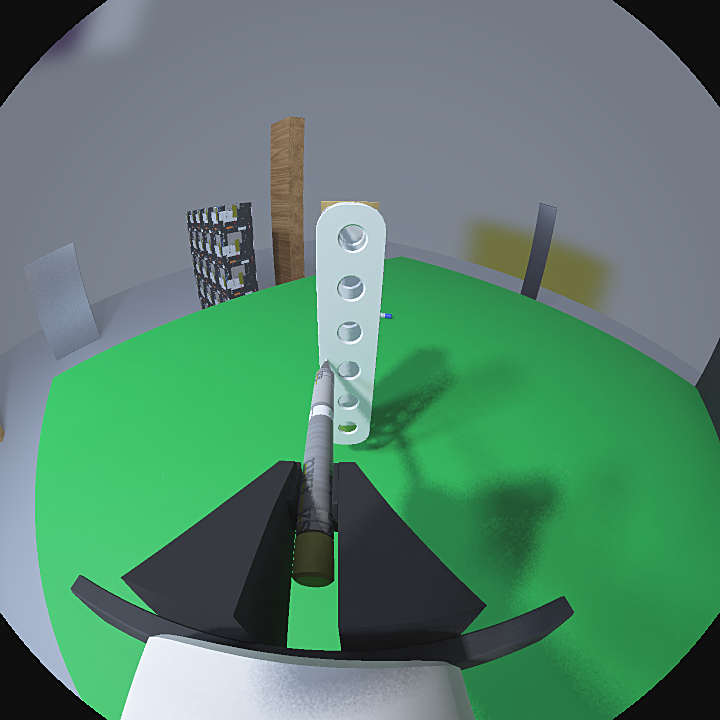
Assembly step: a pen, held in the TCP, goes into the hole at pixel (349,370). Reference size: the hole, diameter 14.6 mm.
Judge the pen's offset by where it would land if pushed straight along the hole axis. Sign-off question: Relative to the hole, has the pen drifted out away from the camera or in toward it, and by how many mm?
In toward the camera, 9.6 mm

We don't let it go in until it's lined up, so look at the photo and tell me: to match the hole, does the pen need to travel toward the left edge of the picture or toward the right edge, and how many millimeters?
Toward the right edge, 15.3 mm

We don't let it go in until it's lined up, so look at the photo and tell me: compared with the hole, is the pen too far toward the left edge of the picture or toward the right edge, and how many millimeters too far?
Toward the left edge, 15.3 mm

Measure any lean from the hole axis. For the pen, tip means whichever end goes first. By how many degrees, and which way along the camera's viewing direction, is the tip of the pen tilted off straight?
11° away from the camera

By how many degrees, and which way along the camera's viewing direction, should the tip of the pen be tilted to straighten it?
11° toward the camera
